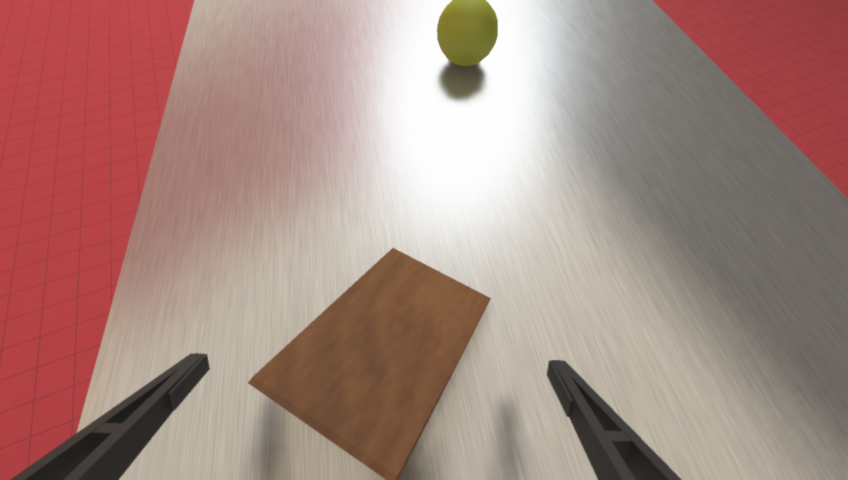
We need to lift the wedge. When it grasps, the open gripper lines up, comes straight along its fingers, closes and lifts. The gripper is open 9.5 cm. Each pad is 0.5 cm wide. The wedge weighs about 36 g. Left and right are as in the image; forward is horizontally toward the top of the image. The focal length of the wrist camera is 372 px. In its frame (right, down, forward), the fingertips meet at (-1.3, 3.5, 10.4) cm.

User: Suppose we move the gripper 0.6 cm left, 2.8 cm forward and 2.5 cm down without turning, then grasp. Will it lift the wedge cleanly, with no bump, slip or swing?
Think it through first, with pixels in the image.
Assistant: Open fingertips: (246, 300) and (498, 305)
Their height above the table: 0.7 cm
Way in: clear.
The fingers overlap it by 4.4 cm from their tips.
Width at the pads: 5.4 cm
Once gripped, the pads press on it about 5° from head-on.
Weight: about 36 g
Center of mass: (378, 363)
The pads can hold that.
Answer: Yes
